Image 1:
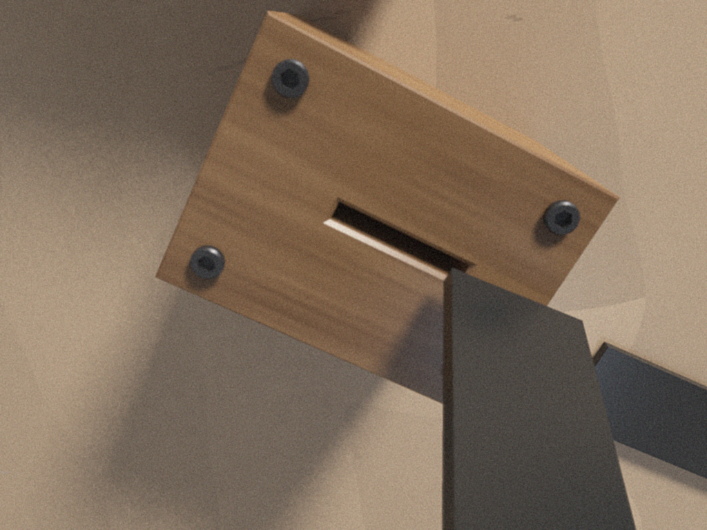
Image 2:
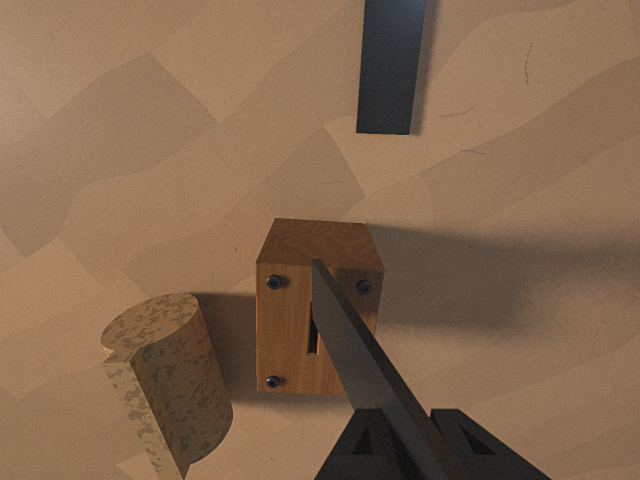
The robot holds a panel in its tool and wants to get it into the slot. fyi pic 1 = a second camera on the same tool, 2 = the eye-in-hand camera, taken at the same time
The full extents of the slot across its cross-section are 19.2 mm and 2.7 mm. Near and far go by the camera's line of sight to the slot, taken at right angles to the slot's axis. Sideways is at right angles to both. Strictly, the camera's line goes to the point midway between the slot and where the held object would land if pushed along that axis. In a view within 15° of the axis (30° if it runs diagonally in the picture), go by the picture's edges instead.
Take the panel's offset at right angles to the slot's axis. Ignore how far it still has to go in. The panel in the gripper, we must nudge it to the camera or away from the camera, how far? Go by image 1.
To the camera, 12 mm.

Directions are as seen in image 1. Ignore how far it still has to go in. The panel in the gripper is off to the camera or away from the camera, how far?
Away from the camera, 12 mm.

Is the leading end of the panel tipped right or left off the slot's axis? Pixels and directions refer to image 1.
right

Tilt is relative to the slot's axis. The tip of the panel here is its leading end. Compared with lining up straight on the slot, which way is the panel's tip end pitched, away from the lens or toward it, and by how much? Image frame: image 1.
Toward the lens, 12°

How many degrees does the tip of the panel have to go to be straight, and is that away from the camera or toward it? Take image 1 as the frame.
12°, away from the camera

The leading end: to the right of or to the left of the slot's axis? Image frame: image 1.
right

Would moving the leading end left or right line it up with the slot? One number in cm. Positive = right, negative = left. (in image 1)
-1.1

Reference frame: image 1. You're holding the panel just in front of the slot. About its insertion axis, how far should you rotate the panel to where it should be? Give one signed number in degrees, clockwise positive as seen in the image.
+4°
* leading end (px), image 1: [513, 299]
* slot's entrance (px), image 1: [401, 244]
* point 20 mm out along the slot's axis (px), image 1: [414, 310]
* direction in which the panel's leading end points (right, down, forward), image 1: [0.11, -0.59, 0.80]
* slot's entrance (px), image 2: [314, 329]
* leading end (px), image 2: [315, 288]
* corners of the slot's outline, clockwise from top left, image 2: [311, 303], [320, 303], [316, 354], [308, 354]
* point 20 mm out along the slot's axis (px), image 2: [312, 383]
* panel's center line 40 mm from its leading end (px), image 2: [383, 413]
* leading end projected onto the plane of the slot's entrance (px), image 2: [315, 284]
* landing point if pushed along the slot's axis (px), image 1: [509, 292]

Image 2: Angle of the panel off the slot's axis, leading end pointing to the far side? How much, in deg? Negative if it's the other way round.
1

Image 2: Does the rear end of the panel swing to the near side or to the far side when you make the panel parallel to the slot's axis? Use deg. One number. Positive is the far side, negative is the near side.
1
